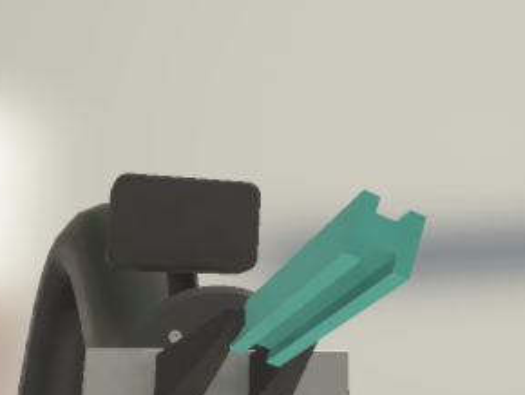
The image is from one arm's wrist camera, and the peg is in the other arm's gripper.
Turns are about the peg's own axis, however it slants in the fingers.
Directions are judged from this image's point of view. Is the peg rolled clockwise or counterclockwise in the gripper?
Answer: clockwise
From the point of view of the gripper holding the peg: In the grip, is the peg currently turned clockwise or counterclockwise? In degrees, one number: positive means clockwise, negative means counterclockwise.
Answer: -19
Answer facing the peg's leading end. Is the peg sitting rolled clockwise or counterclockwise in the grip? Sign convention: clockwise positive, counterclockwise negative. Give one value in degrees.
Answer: 19
